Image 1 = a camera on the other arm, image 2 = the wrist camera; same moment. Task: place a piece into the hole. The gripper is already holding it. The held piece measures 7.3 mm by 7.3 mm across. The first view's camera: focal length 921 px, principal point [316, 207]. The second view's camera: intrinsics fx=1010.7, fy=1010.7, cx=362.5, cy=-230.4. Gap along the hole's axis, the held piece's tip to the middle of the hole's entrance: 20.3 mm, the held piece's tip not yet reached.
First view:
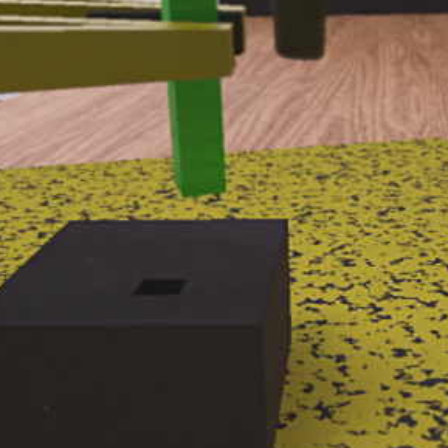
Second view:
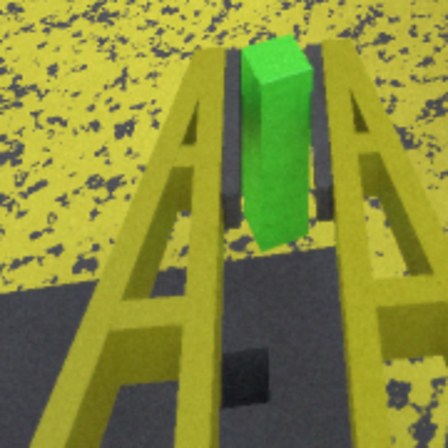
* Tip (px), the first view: [200, 188]
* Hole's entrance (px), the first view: [160, 286]
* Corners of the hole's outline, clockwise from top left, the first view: [142, 279], [187, 278], [179, 294], [132, 295]
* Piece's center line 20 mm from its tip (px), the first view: [192, 70]
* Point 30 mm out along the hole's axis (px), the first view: [148, 123]
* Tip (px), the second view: [275, 225]
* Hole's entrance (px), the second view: [241, 377]
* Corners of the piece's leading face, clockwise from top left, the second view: [243, 214], [288, 198], [307, 235], [261, 253]
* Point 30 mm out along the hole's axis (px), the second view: [209, 247]
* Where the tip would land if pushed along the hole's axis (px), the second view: [291, 309]
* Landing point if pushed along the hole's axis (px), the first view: [206, 302]

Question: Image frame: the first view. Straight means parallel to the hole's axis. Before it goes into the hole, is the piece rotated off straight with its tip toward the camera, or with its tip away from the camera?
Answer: It's rotated with its tip away from the camera.

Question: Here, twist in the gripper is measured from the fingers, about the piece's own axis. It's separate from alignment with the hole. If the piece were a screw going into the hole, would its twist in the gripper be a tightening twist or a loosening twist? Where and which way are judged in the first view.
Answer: It would be a loosening twist of 21 degrees.

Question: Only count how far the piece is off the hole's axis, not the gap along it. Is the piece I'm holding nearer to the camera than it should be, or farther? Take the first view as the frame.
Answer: It's nearer than it should be.

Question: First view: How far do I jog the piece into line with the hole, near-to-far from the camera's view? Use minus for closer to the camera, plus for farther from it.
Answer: +9.6 mm

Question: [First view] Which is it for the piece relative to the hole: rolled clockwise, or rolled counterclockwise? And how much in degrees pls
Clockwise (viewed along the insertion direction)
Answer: 21° counterclockwise

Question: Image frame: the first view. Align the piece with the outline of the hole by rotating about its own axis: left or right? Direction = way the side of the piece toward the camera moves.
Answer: Left

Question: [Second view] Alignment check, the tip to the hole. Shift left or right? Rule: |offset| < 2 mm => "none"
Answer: Left

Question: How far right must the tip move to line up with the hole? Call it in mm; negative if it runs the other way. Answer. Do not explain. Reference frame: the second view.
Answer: -9.5
